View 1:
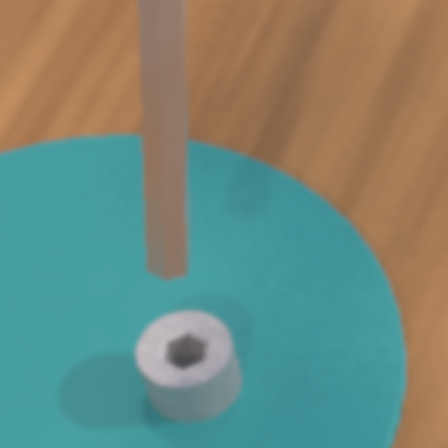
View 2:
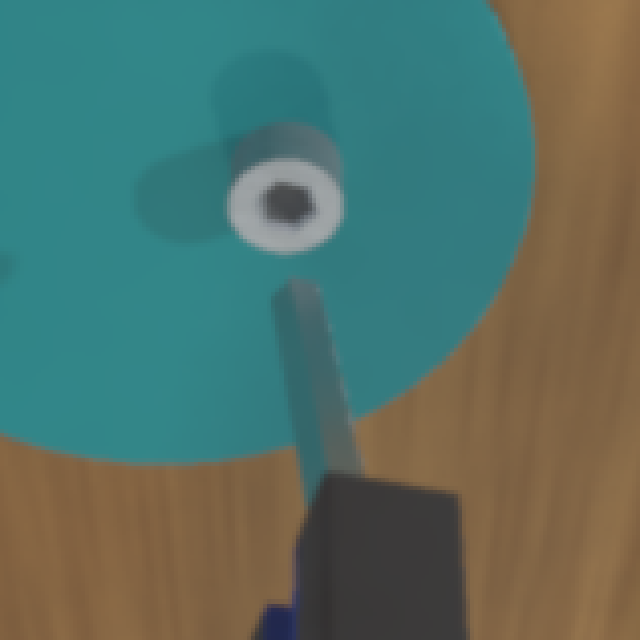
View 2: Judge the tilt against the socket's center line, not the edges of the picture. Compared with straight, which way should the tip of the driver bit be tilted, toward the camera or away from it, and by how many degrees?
Toward the camera, 15°
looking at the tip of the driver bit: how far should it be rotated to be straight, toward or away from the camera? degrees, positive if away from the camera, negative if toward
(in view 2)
-15°
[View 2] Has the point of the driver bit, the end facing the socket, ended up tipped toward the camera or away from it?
Away from it
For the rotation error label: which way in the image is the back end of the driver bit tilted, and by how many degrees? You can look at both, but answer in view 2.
Right, 5°
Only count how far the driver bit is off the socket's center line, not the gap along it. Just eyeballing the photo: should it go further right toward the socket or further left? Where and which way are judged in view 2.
It should go further left.
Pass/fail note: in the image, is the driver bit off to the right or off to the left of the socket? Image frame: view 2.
Off to the right
